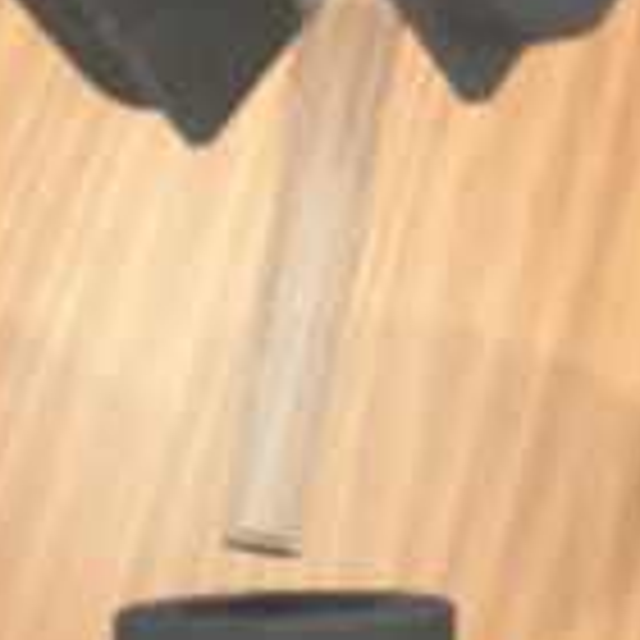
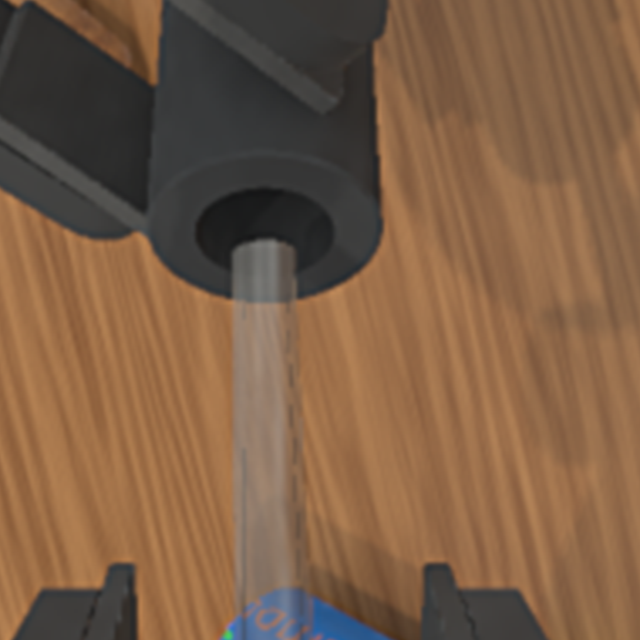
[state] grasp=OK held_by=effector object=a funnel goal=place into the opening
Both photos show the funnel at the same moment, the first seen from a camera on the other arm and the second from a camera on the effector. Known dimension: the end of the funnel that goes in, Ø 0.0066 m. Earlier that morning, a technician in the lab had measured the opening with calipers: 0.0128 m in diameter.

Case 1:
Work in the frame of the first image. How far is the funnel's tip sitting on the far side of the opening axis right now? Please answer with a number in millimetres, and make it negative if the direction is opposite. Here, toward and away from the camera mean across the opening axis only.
-1
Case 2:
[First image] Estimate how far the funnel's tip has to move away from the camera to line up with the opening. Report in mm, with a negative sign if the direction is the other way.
1
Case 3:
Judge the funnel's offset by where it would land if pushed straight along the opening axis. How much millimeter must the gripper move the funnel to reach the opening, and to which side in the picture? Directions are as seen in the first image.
1 mm to the right
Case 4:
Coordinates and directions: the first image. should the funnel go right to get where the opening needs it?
yes
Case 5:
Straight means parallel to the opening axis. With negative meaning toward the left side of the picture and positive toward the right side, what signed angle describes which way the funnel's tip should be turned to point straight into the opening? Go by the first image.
+12°
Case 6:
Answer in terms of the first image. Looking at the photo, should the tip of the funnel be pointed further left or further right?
It should be pointed further right.
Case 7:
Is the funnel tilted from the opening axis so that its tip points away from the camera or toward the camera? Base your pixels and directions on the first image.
toward
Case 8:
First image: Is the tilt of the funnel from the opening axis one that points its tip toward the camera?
yes
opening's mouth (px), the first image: (283, 605)
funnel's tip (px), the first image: (259, 549)
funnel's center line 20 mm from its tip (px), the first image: (314, 242)
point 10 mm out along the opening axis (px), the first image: (278, 445)
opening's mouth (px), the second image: (264, 234)
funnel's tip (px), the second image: (264, 252)
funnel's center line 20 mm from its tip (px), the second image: (269, 470)
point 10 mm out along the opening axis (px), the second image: (264, 321)
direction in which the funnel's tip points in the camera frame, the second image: [-0.02, -0.97, 0.25]
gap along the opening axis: 4 mm
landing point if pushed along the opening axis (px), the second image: (264, 220)
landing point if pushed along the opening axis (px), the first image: (261, 608)
